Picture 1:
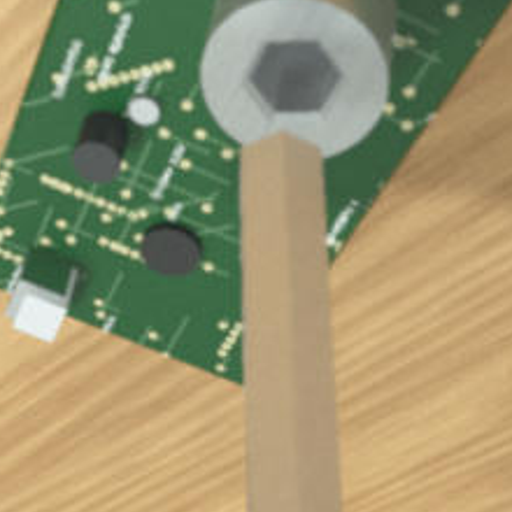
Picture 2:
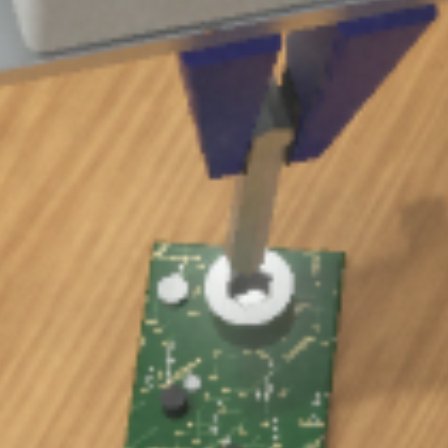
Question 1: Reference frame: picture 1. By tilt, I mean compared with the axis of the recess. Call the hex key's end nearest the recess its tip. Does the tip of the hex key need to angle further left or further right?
Further right

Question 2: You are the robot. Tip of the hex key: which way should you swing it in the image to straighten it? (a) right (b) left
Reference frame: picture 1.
a

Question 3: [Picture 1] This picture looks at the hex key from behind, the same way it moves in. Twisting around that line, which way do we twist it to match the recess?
Clockwise.

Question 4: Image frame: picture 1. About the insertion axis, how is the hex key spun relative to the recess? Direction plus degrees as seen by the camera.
CCW 22°

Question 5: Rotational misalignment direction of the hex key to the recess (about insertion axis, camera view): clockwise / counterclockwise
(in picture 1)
counterclockwise

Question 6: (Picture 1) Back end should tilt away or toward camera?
toward
